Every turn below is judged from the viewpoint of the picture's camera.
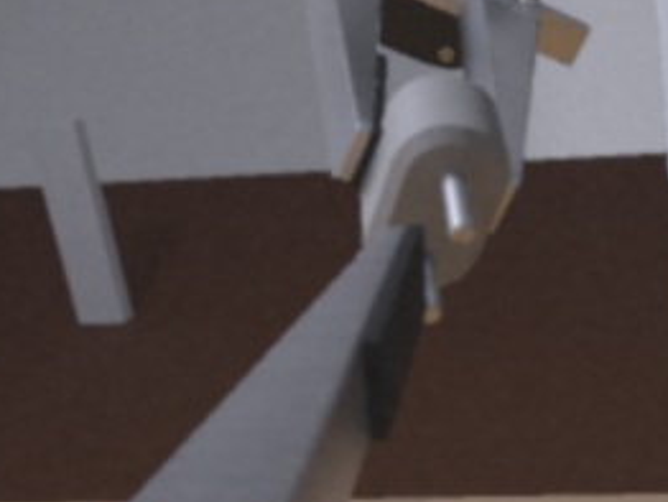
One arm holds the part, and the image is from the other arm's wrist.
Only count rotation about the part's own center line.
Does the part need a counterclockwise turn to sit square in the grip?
No
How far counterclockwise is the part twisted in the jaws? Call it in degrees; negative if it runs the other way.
5.9
